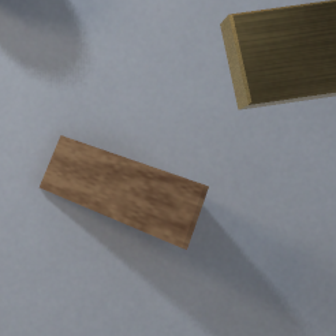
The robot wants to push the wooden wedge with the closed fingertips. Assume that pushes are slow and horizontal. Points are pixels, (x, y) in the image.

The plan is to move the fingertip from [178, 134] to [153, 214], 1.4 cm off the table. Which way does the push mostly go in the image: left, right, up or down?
down

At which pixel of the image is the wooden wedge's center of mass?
[135, 195]

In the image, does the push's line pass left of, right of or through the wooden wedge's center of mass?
Right of it

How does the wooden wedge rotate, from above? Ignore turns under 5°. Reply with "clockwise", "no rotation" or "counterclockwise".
clockwise
